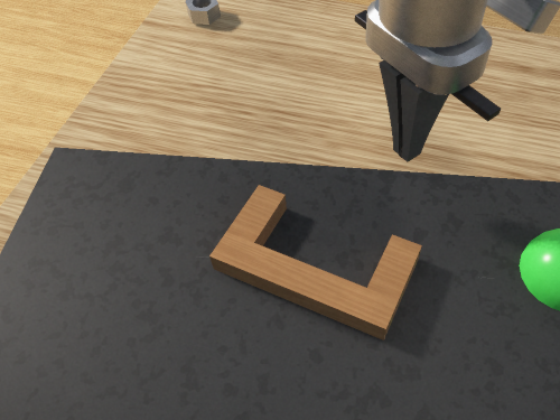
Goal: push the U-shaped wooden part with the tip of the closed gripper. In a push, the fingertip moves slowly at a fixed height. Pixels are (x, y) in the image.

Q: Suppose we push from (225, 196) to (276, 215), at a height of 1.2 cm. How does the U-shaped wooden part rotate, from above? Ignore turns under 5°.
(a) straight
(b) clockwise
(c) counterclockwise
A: b

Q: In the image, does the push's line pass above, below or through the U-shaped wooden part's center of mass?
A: Above it

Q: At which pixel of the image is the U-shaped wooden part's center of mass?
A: (311, 267)

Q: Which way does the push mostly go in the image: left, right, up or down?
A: right
